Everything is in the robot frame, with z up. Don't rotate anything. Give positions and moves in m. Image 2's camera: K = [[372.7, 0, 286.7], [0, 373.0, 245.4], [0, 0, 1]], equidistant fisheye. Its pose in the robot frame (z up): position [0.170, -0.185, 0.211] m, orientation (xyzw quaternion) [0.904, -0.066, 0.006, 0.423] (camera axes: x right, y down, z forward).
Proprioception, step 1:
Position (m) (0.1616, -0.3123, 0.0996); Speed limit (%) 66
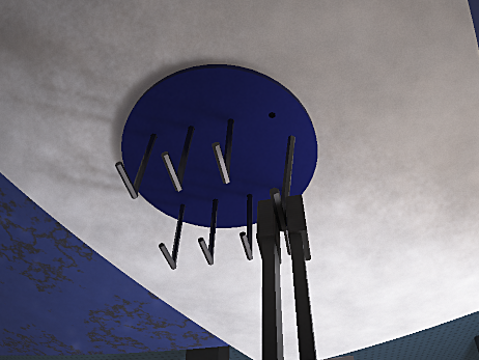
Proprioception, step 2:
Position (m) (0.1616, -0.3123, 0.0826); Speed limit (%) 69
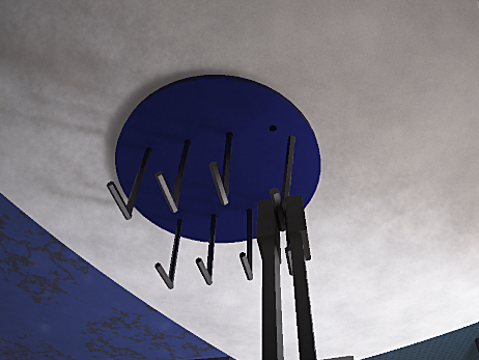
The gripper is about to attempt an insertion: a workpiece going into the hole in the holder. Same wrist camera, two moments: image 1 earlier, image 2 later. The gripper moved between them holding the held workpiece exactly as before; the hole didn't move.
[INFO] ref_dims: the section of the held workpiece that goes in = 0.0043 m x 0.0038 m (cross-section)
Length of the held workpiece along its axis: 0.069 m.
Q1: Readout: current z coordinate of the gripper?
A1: 0.0826

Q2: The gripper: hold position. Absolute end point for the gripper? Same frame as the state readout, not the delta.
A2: (0.1616, -0.3123, 0.0826)

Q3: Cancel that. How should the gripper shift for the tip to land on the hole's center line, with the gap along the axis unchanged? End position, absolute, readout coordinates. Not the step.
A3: (0.1507, -0.3162, 0.0826)
